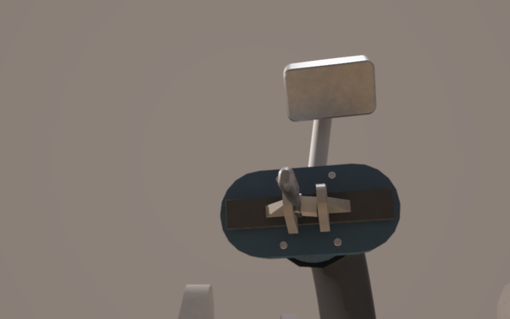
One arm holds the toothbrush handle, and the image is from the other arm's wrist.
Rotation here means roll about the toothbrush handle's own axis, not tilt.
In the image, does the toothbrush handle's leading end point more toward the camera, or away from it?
Toward
